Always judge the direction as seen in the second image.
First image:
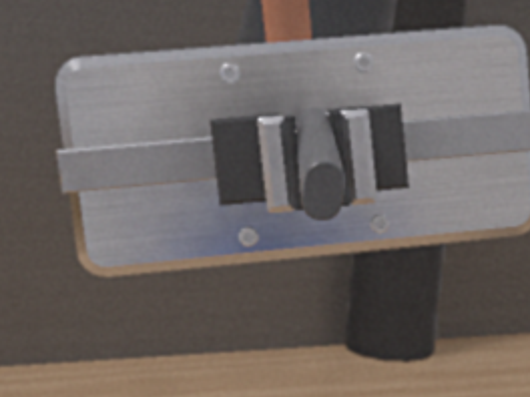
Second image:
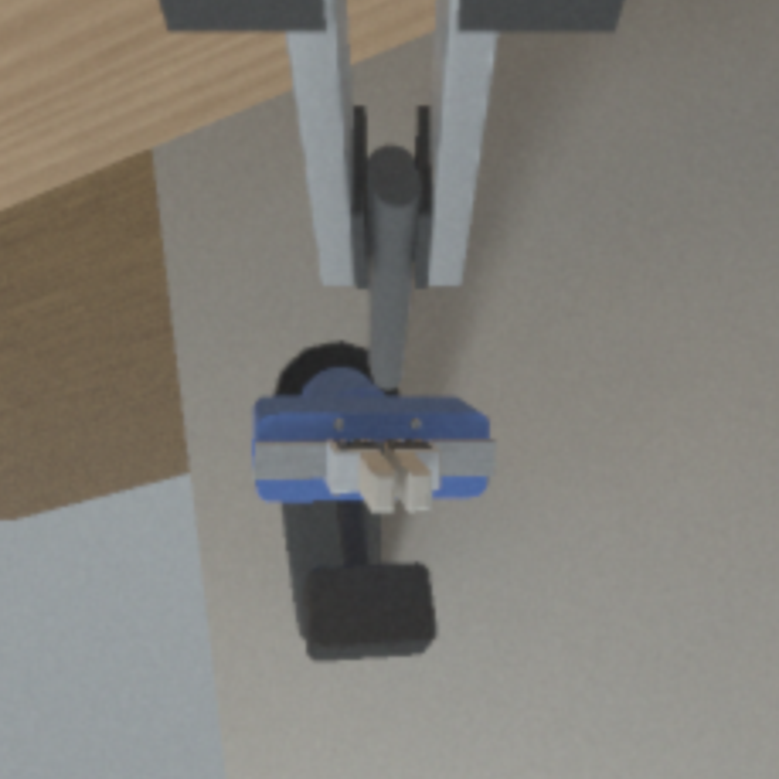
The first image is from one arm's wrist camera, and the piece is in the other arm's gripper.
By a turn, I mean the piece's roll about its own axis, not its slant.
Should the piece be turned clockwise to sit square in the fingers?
yes
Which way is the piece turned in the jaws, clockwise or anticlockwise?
anticlockwise
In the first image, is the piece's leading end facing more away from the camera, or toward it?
toward
